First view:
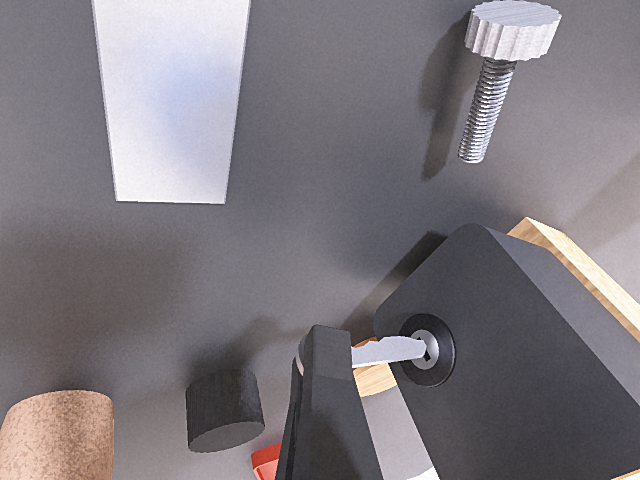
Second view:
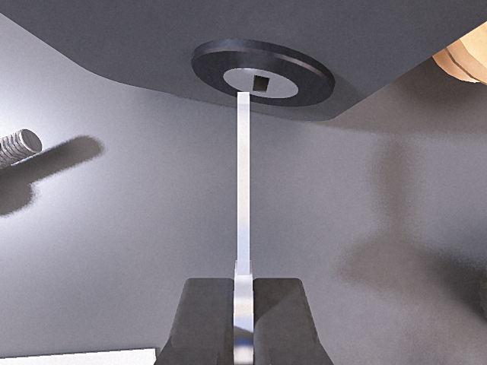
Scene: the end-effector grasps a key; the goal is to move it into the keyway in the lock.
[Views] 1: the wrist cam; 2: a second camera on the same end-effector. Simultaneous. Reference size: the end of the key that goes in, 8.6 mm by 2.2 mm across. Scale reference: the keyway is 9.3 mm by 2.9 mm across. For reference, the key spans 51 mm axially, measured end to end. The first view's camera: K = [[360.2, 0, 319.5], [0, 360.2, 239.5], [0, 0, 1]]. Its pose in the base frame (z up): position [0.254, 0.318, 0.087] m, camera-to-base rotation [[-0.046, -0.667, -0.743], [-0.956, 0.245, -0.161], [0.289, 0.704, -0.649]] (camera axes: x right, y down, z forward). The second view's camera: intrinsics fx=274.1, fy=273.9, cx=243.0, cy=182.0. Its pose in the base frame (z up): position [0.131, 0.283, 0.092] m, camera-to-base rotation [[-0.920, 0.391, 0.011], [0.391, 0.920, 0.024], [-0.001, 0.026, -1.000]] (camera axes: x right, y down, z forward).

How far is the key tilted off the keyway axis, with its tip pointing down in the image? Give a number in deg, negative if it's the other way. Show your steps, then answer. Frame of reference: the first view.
Tip at (423, 344)
50 mm back along its center line: (301, 360)
If it were straight, that would be at (314, 342)
The difference has a component of 19.6 px down in the image
At about 3.42 px/mm, that's 19.6 / 3.42 = 5.7 mm
Its tail end leans asin(5.7 / 50) = 7° that way, so its tip points up in the image
Answer: -7
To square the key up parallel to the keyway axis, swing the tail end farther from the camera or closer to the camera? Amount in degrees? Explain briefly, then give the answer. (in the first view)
If it were straight, the key would be seen about 39° from end-on
It's seen about 49° from end-on
Its tail end leans 49 - 39 = 10° farther from the camera, so its tip points closer to the camera
Answer: closer, 10 degrees
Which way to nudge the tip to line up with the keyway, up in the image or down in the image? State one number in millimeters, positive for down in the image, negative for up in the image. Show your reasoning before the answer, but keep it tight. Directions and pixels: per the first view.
Tip at (423, 344), keyway at (422, 349)
Gap along the axis ≈ 2.4 mm
Pushed straight in, it lands at (427, 344)
Its miss has a component of 4.5 px up in the image
Scale that way ≈ 2.74 px/mm
Offset = 4.5 / 2.74 = 1.6 mm
Answer: 1.6
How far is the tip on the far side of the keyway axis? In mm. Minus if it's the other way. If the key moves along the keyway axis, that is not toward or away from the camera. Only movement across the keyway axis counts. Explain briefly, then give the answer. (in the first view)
The first view: tip at (423, 344), keyway at (422, 349)
The second view: tip at (243, 94), keyway at (260, 84)
Let g be the gap along the axis, d the offset away from the first view's camera, and s the offset downward in the first view
s ≈ -1.6 mm
In the first view it looks -0.3 mm out along the axis: 0.63 g + 0.78 d + 0.01 s = -0.3
In the second view it looks 2.3 mm out along the axis: 0.95 g + 0.16 d - 0.27 s = 2.3
Solving: g = 2.3 mm, d = -2.3 mm
Answer: -2.3
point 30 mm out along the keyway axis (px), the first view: (364, 348)
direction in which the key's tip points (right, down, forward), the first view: [0.89, 0.03, 0.45]
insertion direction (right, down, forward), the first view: [0.81, 0.18, 0.55]
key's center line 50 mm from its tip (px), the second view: (243, 350)
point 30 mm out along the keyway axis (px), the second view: (229, 236)
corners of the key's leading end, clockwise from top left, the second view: (237, 92), (249, 92), (249, 96), (237, 96)
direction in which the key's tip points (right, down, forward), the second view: [0.00, -1.00, -0.02]
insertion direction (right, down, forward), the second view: [0.20, -0.98, -0.03]
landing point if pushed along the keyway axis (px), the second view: (245, 82)
